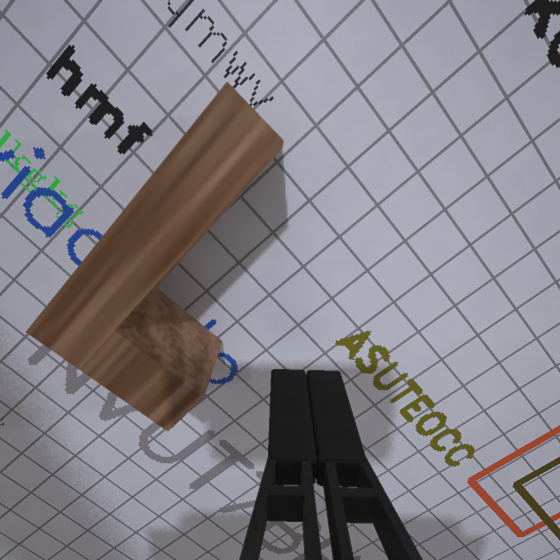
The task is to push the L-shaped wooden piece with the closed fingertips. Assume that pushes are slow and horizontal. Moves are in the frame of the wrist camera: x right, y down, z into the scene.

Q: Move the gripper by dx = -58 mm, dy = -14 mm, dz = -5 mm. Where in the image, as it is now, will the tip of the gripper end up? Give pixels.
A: [104, 335]

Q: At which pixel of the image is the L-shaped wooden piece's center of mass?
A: [163, 268]

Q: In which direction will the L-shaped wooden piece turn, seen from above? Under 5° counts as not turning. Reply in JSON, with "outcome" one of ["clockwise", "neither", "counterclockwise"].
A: {"outcome": "clockwise"}
